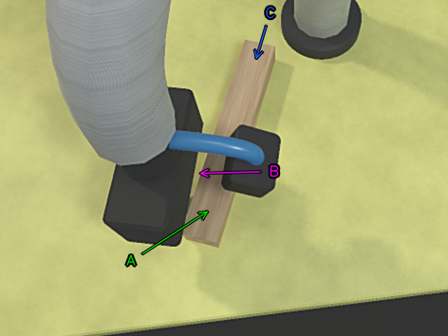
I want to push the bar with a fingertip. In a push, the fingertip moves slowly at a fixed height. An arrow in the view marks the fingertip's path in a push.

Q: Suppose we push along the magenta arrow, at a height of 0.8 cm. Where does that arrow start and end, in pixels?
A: From (260, 171) to (200, 173)

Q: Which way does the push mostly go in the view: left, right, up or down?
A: left

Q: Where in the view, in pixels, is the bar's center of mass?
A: (232, 138)

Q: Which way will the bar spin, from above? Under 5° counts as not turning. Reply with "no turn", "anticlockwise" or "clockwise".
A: clockwise
